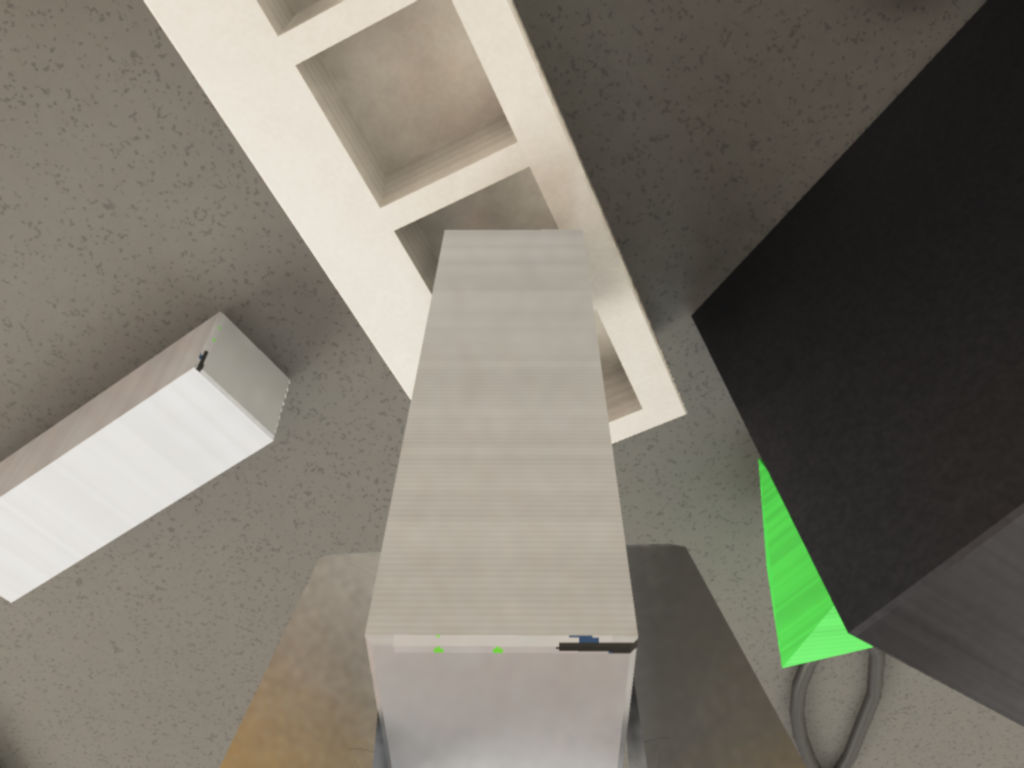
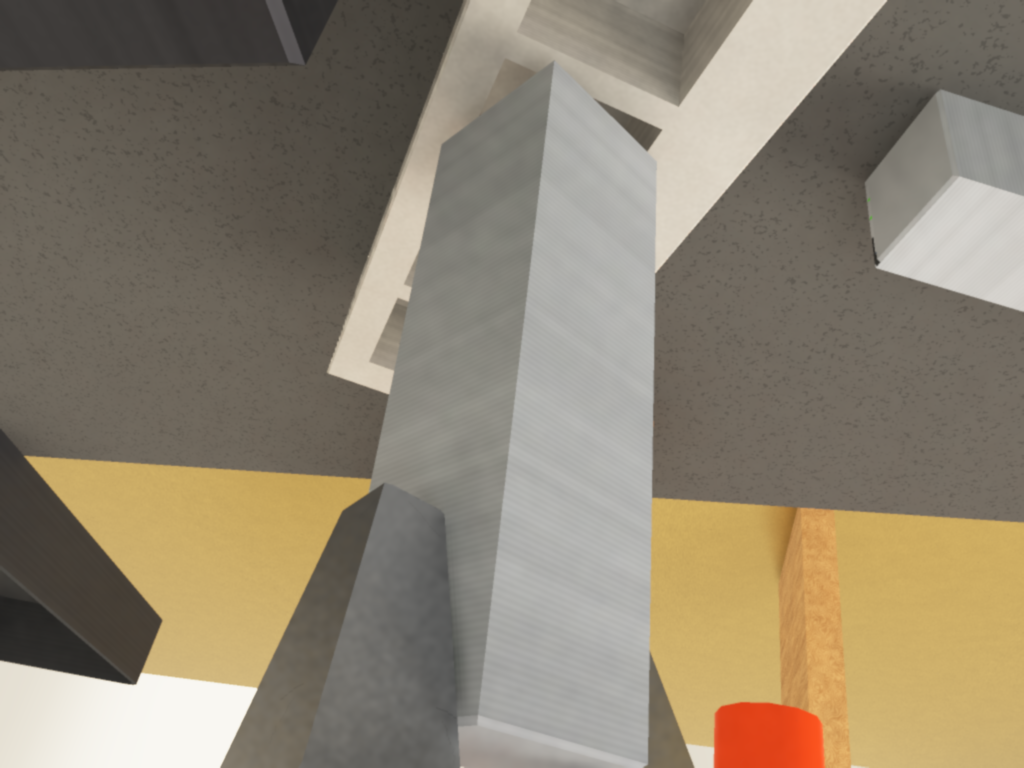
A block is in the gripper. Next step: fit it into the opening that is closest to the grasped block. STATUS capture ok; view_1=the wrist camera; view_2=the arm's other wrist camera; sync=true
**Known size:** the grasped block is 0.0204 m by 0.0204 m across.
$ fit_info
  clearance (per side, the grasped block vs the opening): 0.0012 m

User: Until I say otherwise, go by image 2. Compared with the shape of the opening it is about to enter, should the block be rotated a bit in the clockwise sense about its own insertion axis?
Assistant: No

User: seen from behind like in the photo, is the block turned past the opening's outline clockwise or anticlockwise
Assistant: clockwise

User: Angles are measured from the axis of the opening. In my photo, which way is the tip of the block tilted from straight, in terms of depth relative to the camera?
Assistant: Toward the camera

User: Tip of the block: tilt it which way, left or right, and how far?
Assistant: 4° to the right

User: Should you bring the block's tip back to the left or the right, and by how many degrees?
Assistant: The right, 4°

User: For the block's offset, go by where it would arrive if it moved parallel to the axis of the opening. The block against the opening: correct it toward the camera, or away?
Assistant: away

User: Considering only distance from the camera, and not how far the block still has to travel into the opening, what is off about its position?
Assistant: It is too close to the camera
